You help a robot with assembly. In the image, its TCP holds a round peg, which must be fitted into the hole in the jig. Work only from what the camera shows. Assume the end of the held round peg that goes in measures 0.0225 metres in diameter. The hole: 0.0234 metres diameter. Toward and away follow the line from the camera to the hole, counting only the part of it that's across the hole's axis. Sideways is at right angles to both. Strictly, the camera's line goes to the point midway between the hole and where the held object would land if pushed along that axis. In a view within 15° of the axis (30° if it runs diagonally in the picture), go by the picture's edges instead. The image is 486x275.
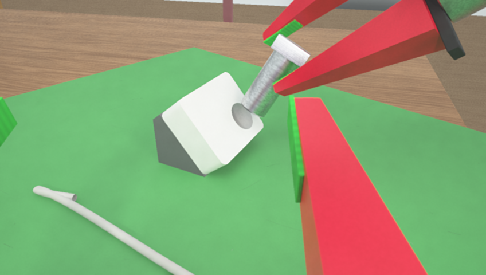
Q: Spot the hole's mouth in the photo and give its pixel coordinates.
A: [242, 116]
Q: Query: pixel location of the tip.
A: [252, 109]
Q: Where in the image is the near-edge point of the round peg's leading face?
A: [247, 110]
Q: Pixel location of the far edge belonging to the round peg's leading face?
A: [256, 109]
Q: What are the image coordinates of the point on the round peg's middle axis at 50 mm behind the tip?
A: [288, 55]
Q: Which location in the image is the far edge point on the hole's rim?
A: [249, 111]
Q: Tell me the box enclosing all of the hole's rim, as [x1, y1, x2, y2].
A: [231, 102, 252, 129]
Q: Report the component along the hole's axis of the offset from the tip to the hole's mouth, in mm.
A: 9.4 mm
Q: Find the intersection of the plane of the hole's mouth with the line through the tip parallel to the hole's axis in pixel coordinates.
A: [243, 114]
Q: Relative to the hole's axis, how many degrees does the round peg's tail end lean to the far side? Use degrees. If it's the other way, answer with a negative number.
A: 20
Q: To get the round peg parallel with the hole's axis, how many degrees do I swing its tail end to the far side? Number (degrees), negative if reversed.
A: -20
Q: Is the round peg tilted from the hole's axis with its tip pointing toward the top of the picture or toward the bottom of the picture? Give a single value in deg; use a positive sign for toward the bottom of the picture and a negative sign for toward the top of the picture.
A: 24
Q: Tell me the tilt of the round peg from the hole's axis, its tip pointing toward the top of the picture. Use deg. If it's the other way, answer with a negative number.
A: -24
